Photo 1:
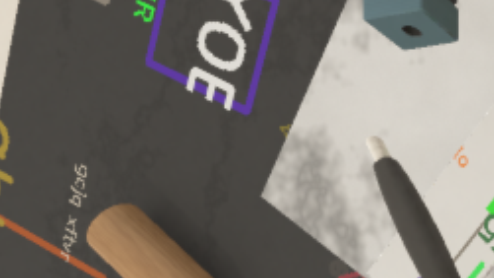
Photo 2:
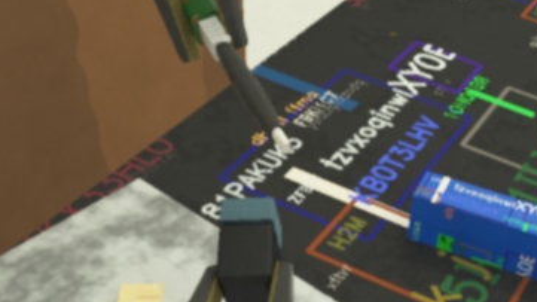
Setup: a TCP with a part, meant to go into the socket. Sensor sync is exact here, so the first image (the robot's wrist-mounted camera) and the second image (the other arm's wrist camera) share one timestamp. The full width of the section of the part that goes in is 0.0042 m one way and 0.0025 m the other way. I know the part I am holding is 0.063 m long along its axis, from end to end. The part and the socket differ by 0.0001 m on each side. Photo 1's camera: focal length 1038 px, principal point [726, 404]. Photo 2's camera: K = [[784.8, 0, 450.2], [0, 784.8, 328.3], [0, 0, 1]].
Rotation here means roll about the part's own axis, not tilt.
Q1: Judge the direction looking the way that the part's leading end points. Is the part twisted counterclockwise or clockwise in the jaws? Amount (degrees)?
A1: Counterclockwise, 21°
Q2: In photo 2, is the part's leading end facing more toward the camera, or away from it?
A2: Toward
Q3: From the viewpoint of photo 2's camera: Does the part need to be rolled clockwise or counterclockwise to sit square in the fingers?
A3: Counterclockwise
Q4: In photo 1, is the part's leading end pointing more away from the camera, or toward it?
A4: Away
